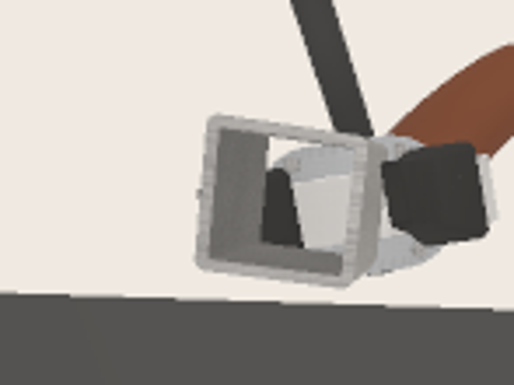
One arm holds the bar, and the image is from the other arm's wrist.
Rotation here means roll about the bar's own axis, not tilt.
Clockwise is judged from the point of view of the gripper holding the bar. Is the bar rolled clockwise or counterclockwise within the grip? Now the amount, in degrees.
Counterclockwise, 17°

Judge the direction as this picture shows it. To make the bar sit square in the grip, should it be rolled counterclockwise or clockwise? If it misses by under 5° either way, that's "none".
Counterclockwise

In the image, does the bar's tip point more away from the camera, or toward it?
Toward

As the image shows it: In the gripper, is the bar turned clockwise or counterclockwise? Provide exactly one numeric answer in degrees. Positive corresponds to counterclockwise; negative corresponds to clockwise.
-17
